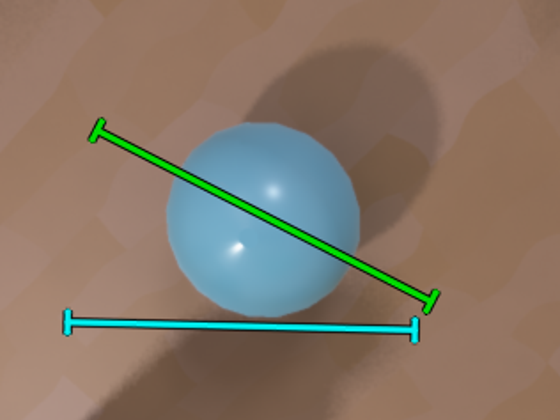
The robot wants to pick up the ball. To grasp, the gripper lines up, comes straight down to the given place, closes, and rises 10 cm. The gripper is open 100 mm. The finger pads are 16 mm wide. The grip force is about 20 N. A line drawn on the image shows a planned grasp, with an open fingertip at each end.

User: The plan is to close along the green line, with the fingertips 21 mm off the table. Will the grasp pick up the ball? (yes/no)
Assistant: yes
